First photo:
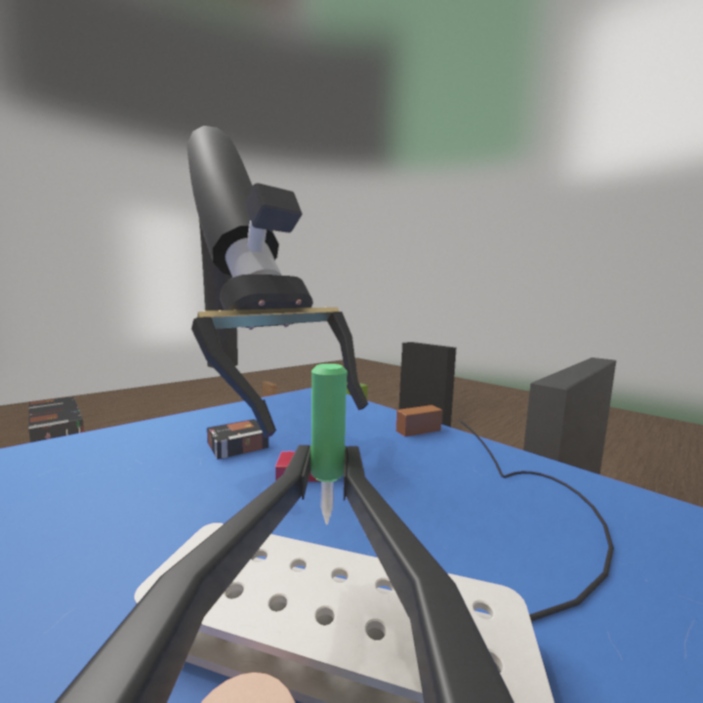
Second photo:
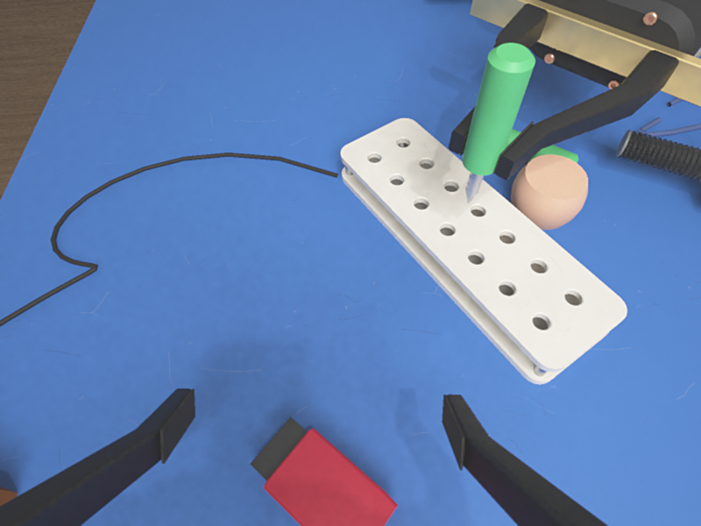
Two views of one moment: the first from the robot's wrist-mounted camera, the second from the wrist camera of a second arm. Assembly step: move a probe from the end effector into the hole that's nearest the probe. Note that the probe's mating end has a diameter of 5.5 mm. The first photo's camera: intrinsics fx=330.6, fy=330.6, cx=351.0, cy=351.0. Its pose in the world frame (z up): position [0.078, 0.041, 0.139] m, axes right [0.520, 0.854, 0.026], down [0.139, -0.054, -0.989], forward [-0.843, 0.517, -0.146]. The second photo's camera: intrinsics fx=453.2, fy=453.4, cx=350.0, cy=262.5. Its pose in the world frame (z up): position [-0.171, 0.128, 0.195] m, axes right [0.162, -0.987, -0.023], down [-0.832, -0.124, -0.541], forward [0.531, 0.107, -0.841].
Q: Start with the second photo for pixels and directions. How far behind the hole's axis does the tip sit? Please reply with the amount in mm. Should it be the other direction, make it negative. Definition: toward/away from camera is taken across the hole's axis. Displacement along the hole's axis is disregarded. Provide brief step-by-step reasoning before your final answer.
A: The second photo: tip at [468, 202], hole at [447, 229]
The first photo: tip at [326, 523], hole at [340, 574]
Let g be the gap along the axis, d the offset away from the second photo's camera, and s the offset to the right in the second photo
s ≈ 5.7 mm
In the second photo it looks 12.9 mm out along the axis: 0.62 g + 0.78 d - 0.02 s = 12.9
In the first photo it looks 18.2 mm out along the axis: 0.74 g - 0.63 d - 0.24 s = 18.2
Solving: g = 24.2 mm, d = -2.6 mm
Answer: -2.6
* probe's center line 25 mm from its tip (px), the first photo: [327, 469]
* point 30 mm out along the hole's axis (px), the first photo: [341, 512]
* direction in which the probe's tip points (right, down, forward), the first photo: [-0.03, 0.99, 0.15]
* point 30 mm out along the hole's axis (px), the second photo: [458, 186]
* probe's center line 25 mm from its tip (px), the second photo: [481, 160]
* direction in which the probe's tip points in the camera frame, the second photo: [0.02, 0.54, 0.84]
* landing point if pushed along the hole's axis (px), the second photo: [458, 236]
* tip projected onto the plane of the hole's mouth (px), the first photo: [326, 573]
